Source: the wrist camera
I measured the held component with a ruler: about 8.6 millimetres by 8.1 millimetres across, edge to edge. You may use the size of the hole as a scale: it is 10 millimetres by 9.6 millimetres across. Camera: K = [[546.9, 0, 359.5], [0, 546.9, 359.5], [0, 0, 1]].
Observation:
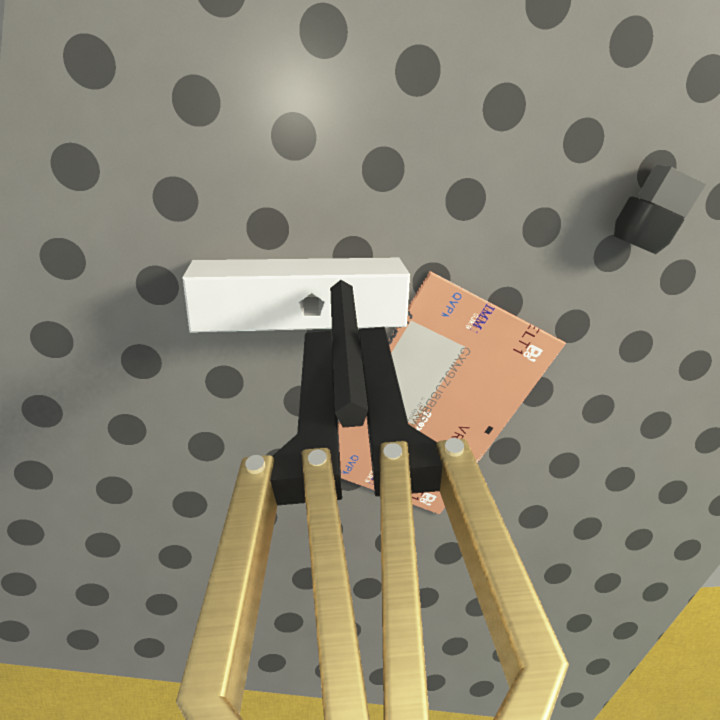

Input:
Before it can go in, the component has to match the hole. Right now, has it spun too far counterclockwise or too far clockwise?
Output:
counterclockwise
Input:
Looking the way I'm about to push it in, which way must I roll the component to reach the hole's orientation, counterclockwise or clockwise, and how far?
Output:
Clockwise, 4.9°.
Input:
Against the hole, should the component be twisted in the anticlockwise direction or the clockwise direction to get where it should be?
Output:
clockwise
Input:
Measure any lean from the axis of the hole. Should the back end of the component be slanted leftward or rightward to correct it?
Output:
It should be slanted rightward.
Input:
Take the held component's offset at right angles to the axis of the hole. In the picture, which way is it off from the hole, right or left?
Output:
right
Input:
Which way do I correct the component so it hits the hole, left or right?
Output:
left
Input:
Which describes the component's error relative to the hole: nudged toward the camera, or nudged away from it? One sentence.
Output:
It's nudged toward the camera.
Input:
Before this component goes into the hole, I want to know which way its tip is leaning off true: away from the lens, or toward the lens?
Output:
Toward the lens
